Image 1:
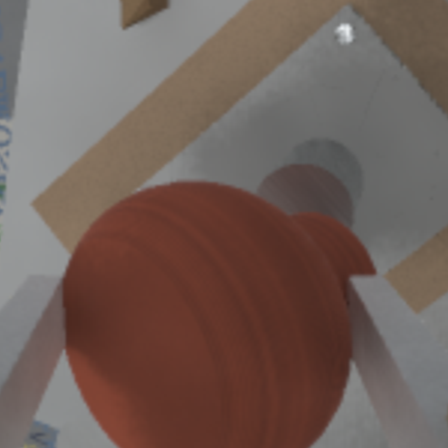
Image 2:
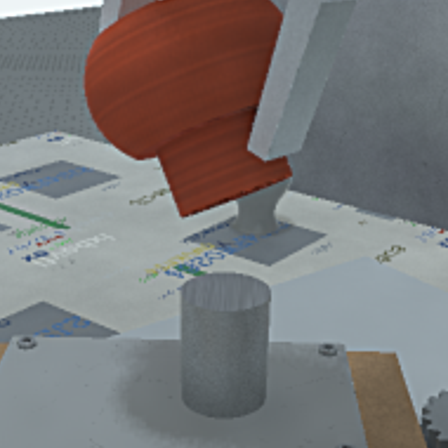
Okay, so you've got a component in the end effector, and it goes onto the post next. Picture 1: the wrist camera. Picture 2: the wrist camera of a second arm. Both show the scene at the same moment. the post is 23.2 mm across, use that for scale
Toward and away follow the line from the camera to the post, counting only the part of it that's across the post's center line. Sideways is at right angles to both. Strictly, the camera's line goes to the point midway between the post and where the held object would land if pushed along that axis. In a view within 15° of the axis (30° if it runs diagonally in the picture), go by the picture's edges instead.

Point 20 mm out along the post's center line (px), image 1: (286, 242)
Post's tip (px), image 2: (225, 290)
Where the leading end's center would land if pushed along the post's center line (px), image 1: (334, 236)
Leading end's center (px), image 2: (237, 197)
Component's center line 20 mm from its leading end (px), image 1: (241, 317)
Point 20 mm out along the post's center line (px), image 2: (227, 216)
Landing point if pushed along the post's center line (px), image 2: (234, 306)
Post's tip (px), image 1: (302, 213)
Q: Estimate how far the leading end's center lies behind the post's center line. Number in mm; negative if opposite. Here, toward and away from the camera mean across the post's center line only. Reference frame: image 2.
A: -9
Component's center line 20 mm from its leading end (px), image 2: (206, 114)
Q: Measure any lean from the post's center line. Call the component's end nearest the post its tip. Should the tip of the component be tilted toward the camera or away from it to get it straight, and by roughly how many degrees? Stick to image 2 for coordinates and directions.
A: Away from the camera, 21°
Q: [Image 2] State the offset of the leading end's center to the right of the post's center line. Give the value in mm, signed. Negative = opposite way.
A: 2
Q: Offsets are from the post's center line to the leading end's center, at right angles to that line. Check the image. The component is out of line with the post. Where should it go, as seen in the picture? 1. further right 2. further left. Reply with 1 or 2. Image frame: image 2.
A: 2
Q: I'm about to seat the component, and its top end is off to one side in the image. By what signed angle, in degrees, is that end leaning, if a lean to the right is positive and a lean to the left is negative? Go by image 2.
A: -22°
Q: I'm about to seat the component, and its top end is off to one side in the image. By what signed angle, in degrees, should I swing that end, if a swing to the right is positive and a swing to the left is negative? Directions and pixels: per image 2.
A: 22°
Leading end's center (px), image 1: (317, 283)
